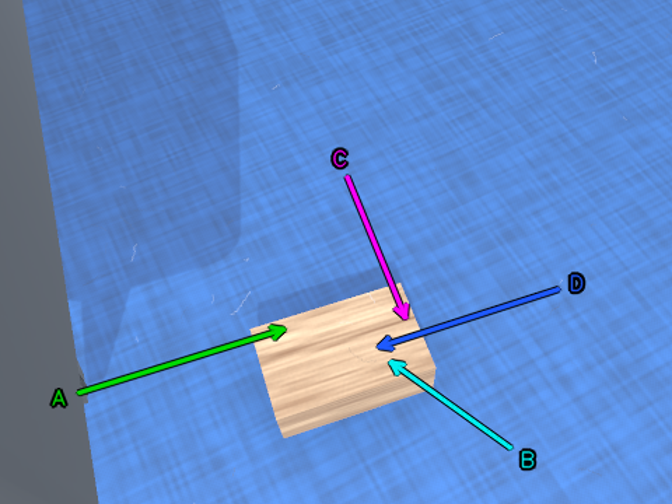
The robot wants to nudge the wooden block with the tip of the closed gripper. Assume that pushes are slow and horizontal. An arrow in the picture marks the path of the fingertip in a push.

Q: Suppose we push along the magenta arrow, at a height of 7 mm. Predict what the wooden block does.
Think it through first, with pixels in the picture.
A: The push goes from (347, 177) to (405, 317).
In the picture, it goes mostly down.
The center of mass is at (342, 359).
The push's line passes right of the center of mass.
Pushing down, right of the center of mass, turns it clockwise.
Answer: It slides, and turns clockwise by about 20° (seen from above).
